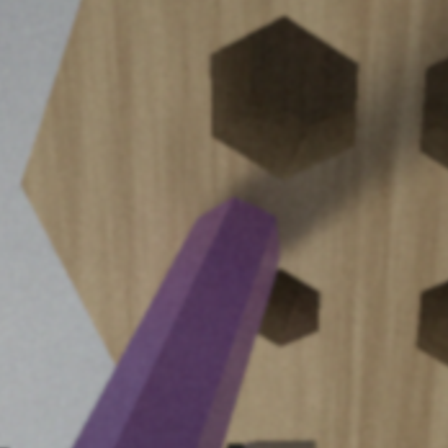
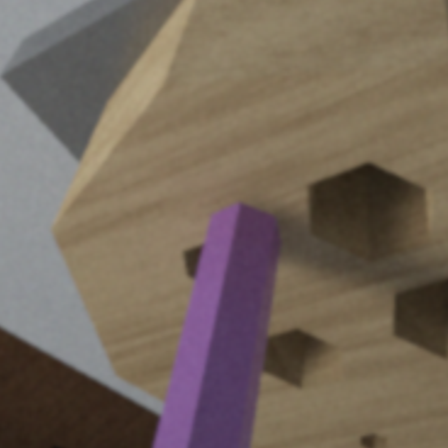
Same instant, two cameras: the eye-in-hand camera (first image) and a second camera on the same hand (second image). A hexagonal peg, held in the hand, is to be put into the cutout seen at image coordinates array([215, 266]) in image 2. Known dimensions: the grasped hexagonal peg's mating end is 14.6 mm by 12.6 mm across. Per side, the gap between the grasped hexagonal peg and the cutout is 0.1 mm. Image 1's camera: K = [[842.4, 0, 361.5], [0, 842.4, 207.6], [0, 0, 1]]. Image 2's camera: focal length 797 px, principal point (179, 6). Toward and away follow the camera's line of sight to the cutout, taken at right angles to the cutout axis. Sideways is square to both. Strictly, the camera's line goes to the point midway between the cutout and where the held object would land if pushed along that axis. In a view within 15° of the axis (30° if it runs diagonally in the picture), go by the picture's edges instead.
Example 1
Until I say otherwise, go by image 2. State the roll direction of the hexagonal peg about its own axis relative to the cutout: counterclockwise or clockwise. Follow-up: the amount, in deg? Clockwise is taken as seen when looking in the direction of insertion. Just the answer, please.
counterclockwise, 5°
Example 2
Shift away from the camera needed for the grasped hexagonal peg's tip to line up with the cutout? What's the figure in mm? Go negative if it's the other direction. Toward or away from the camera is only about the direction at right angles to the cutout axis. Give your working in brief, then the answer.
Image 2: tip at (246, 228), cutout at (215, 266)
Image 1: tip at (238, 238), cutout at (280, 308)
Let g be the gap along the axis, d the offset away from image 2's camera, and s the offset to the right in image 2
s ≈ 4.5 mm
In image 2 it looks -8.2 mm out along the axis: 0.77 g + 0.64 d - 0.01 s = -8.2
In image 1 it looks -10.0 mm across the axis (right is positive): 0.9 d + 0.44 s = -10.0
Solving: g = 0.5 mm, d = -13.3 mm
Answer: 13.3
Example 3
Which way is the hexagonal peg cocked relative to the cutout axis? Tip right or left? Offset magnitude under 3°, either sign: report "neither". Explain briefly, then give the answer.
Tip at (246, 228)
30 mm back along its center line: (217, 371)
If it were straight, that would be at (221, 367)
The difference has a component of 2.7 px left
At about 6.21 px/mm, that's 2.7 / 6.21 = 0.4 mm
Its tail end leans asin(0.4 / 30) = 1° that way, so its tip points right
Answer: neither
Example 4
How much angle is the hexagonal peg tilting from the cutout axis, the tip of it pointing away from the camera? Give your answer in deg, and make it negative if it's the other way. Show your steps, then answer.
If it were straight, the hexagonal peg would be seen about 47° from end-on
It's seen about 50° from end-on
Its tail end leans 50 - 47 = 3° away from the camera, so its tip points toward the camera
Answer: -3
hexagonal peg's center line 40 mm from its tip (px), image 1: (174, 392)
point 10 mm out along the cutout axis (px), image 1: (269, 340)
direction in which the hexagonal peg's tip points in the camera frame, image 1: [0.05, -0.41, 0.91]
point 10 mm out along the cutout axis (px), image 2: (207, 307)
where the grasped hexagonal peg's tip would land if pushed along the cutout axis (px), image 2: (246, 226)
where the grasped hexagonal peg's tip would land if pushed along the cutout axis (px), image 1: (239, 236)
